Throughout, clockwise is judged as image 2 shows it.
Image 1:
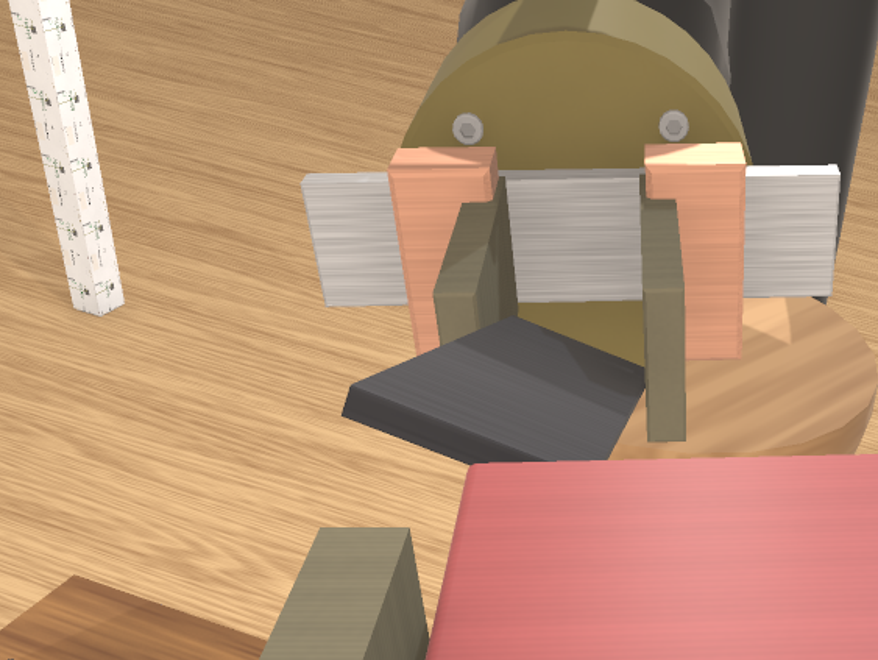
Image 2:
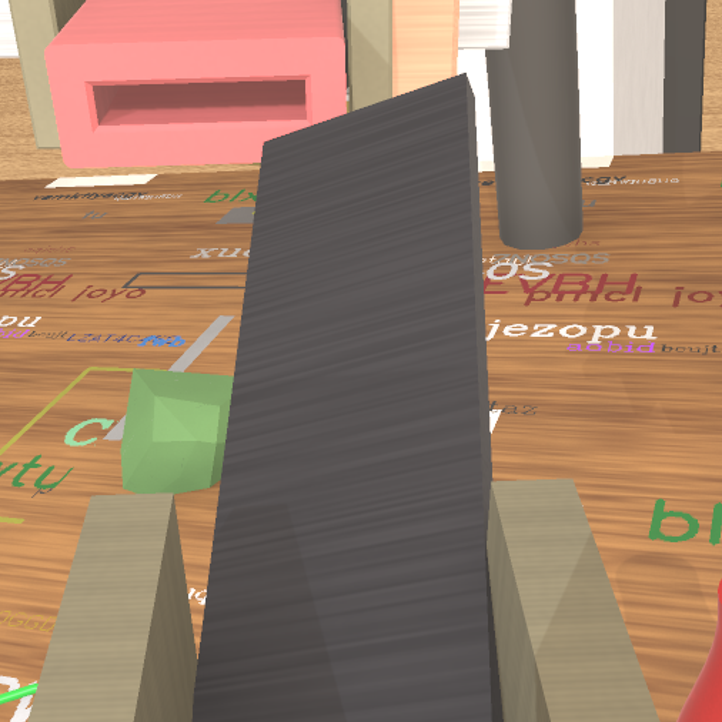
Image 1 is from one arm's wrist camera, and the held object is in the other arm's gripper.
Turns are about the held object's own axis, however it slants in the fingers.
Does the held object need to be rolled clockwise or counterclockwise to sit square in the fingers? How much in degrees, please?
Clockwise, 22°
